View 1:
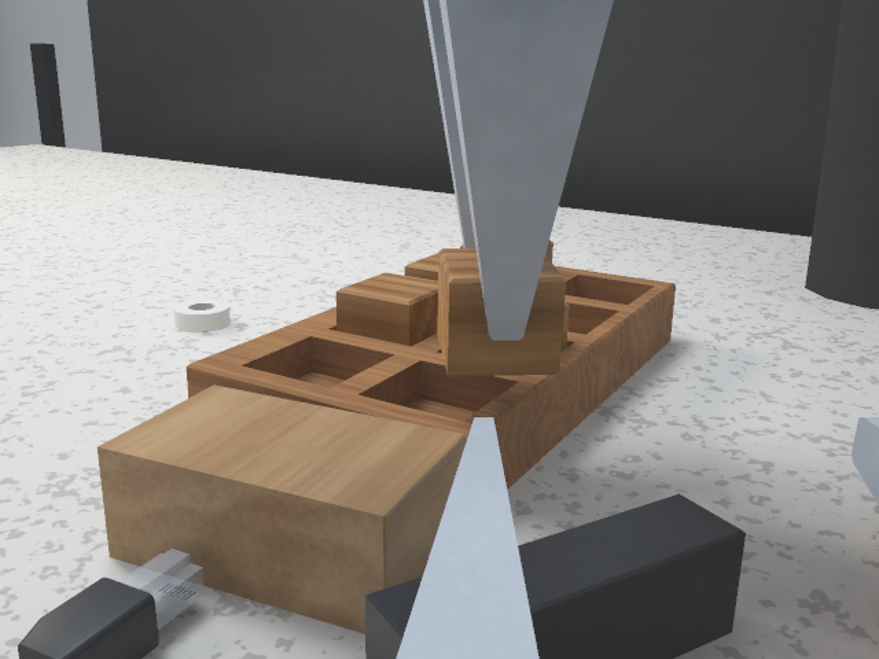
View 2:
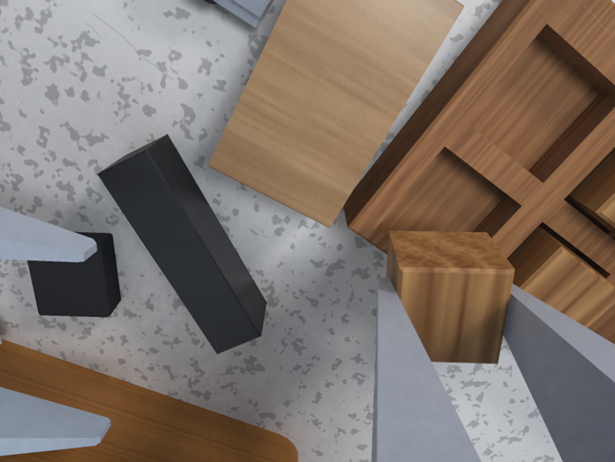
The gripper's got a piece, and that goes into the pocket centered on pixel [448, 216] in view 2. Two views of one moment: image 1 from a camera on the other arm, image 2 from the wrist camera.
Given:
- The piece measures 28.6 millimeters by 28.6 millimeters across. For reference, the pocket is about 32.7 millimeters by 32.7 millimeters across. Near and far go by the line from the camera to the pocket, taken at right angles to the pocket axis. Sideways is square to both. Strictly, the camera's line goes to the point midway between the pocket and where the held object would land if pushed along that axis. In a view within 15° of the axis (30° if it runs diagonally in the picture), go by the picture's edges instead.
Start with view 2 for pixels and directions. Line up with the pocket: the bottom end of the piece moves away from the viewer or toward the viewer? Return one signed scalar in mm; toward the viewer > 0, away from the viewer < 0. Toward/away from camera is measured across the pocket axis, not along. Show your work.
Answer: View 2: leading end at (432, 273), pocket at (448, 216)
View 1: leading end at (495, 355), pocket at (439, 388)
Let g be the gap along the axis, d the offset away from view 2's camera, and s the offset to the right in view 2
s ≈ -13.3 mm
In view 2 it looks 11.3 mm out along the axis: 0.44 g + 0.89 d + 0.08 s = 11.3
In view 1 it looks 9.0 mm out along the axis: 0.93 g + 0.23 d + 0.29 s = 9.0
Solving: g = 11.8 mm, d = 8.0 mm
Answer: 8.0
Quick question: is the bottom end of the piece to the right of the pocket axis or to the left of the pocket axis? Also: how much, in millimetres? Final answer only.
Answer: Left, 13.3 mm
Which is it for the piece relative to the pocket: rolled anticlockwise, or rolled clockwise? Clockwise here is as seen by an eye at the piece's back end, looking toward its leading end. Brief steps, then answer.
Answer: Across its leading end, its midline runs from (389, 272) to (476, 274)
Matched to the pocket, that would run from (398, 249) to (465, 296)
So it's rolled about 36° anticlockwise
Answer: Anticlockwise
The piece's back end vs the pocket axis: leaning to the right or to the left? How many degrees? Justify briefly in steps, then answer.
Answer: Leading end at (432, 273)
20 mm back along its center line: (446, 307)
If it were straight, that would be at (449, 307)
The difference has a component of 2.8 px to the left
At about 3.75 px/mm, that's 2.8 / 3.75 = 0.7 mm
Its back end leans asin(0.7 / 20) = 2° that way, so its leading end points to the right
Answer: Left, 2°
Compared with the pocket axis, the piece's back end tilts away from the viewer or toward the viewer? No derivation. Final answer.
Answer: Toward
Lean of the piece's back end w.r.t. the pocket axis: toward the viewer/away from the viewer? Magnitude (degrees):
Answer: Toward, 2°
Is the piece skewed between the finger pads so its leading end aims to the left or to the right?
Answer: Right
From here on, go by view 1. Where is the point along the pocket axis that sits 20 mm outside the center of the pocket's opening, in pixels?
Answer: (441, 319)
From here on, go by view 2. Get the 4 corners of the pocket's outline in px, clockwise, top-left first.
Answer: (444, 146), (522, 205), (452, 279), (376, 227)
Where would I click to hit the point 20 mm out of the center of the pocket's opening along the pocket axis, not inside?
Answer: (467, 242)
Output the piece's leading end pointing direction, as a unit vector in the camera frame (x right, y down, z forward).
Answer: [0.05, -0.38, 0.93]
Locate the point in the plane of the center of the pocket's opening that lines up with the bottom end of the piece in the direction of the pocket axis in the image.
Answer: (424, 256)
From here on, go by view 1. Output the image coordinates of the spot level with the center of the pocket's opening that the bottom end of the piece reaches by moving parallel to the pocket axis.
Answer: (493, 396)
